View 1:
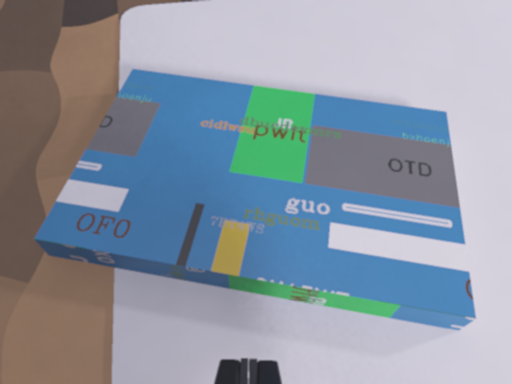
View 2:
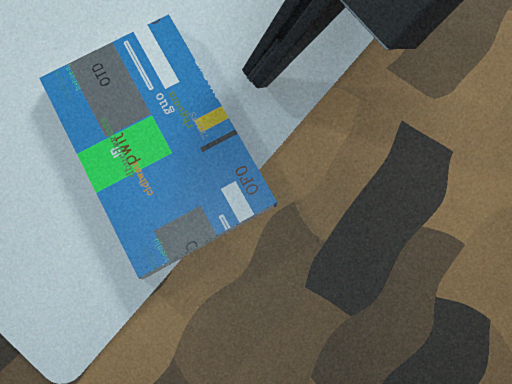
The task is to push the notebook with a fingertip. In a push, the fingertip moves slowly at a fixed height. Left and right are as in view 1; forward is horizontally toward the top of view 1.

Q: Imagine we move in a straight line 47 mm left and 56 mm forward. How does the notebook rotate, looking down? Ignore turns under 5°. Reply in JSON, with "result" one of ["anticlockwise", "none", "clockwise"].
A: {"result": "clockwise"}

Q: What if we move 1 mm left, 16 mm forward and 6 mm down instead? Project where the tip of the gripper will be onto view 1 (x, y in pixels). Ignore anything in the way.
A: (244, 325)
